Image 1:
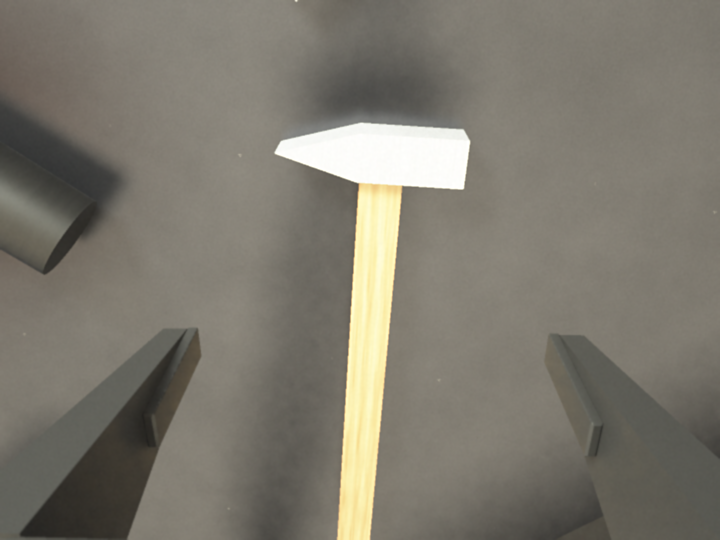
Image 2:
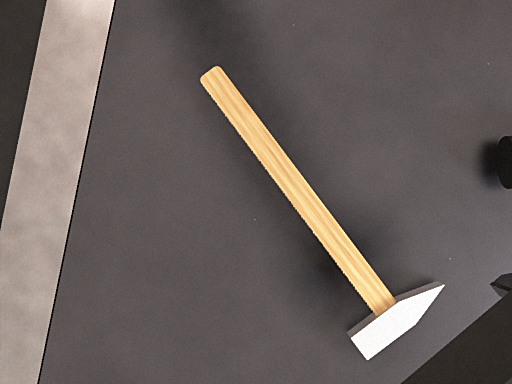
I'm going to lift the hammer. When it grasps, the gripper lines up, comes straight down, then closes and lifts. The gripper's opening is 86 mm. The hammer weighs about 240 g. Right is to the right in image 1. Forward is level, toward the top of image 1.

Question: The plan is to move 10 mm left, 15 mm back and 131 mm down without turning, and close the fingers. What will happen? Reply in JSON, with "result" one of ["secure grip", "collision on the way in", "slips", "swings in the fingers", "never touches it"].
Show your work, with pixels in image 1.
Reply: Open fingertips: [256, 213] and [446, 215]
Their height above the table: 7 mm
Way in: clear.
The fingers overlap it by 8 mm from their tips.
Width at the pads: 18 mm
Once gripped, the pads press on it about 5° from head-on.
Weight: about 240 g
Center of mass: [384, 195], 10 mm horizontally from the middle of where it's gripped
The pads can hold that.
Answer: {"result": "secure grip"}

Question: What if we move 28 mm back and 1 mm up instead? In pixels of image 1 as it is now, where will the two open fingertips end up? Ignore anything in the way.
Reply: [211, 433] and [532, 439]

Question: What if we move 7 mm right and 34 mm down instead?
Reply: [251, 281] and [540, 285]
